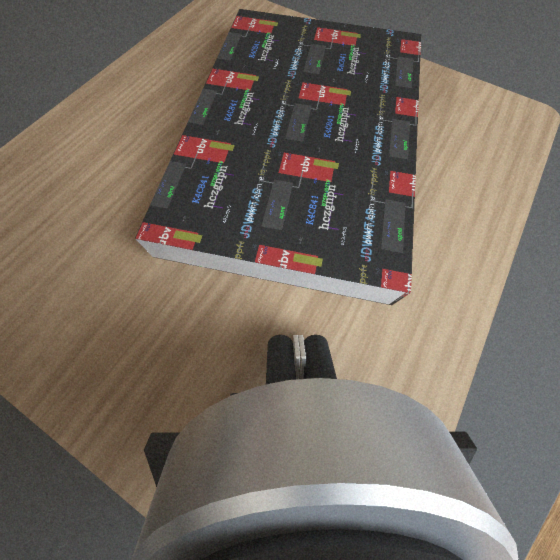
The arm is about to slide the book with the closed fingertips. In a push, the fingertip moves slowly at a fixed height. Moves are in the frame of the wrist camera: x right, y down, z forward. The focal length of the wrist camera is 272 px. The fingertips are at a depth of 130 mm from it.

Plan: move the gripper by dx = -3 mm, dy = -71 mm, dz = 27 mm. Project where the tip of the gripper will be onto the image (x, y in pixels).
(288, 215)

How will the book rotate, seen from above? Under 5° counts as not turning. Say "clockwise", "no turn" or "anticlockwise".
no turn
